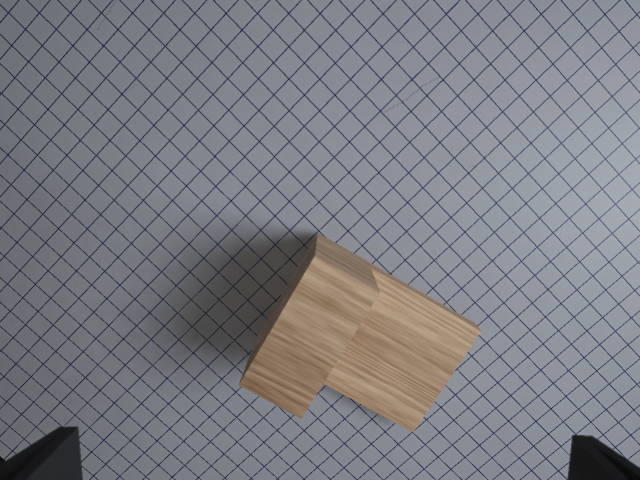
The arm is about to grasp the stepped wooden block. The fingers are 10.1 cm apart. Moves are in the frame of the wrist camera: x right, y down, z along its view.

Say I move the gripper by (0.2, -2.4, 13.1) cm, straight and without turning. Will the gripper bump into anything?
Yes.

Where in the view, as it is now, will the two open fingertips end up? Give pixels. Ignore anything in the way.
(219, 289) and (432, 292)

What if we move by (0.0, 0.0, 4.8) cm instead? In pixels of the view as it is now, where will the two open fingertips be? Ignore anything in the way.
(157, 393) and (488, 399)

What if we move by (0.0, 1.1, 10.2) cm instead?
(200, 378) and (443, 381)
